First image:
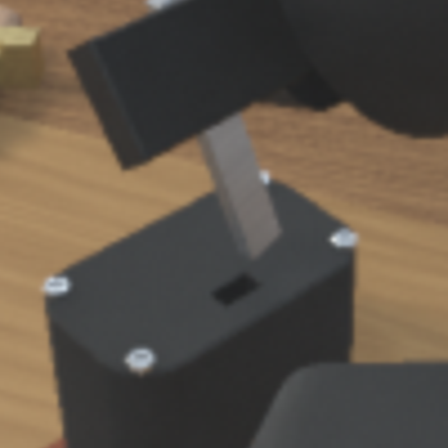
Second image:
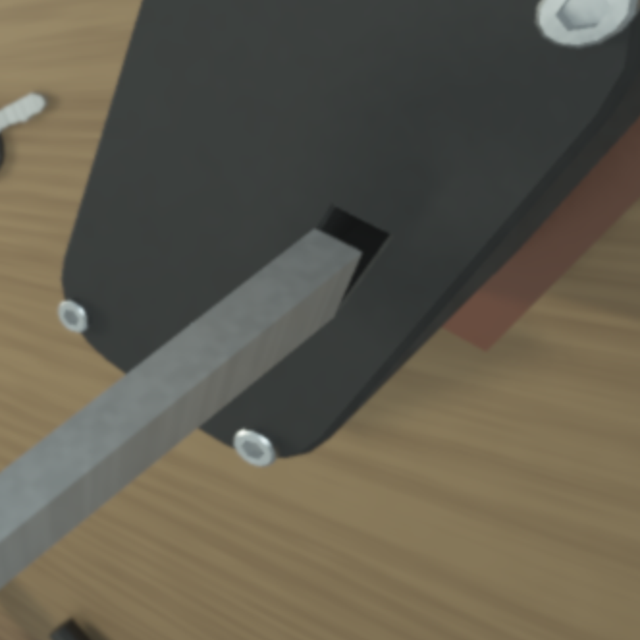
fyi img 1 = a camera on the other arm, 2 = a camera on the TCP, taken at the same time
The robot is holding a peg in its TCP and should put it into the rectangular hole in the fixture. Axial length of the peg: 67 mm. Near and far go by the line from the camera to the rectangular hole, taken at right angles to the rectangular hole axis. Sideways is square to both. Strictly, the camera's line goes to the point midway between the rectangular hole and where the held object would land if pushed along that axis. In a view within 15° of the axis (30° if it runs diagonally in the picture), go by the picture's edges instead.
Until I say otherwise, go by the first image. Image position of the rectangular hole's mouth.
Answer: (235, 288)
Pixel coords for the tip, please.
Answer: (260, 243)
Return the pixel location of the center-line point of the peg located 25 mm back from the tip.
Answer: (230, 159)
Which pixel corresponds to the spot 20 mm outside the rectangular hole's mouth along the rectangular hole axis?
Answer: (233, 215)
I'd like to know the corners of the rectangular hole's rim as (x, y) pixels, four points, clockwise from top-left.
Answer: (209, 292), (245, 271), (261, 284), (225, 305)
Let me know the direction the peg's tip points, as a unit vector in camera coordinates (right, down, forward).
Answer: [0.22, 0.70, 0.68]
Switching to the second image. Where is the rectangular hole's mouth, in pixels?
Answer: (335, 259)
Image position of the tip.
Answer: (327, 271)
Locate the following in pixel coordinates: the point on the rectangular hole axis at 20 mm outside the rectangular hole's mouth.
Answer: (226, 347)
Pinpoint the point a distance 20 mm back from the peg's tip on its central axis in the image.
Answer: (169, 397)
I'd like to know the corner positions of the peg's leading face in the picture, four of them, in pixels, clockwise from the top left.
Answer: (321, 231), (358, 250), (333, 308), (300, 289)
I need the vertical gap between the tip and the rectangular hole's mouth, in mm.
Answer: 10.5
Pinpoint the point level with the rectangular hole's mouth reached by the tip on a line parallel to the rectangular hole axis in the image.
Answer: (383, 226)
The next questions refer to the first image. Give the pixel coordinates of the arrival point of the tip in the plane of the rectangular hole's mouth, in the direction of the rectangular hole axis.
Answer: (261, 281)
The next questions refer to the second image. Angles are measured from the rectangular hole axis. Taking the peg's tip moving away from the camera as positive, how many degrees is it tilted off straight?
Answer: -14.6°
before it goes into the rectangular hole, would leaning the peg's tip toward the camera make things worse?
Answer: yes
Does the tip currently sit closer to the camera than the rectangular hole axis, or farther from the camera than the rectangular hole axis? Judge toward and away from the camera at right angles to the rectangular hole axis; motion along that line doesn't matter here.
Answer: closer
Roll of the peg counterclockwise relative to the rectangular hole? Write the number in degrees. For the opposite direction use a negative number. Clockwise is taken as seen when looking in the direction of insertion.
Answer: 5.1
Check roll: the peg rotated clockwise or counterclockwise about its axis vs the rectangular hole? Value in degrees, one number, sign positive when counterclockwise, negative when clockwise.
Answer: 5.1
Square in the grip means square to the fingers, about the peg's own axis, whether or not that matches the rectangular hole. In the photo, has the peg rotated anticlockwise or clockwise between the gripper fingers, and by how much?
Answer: It has rotated 6.2° clockwise between the fingers.
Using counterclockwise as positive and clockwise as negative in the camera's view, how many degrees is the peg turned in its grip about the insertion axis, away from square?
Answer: -6.2°
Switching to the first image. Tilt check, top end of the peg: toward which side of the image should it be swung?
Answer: Right
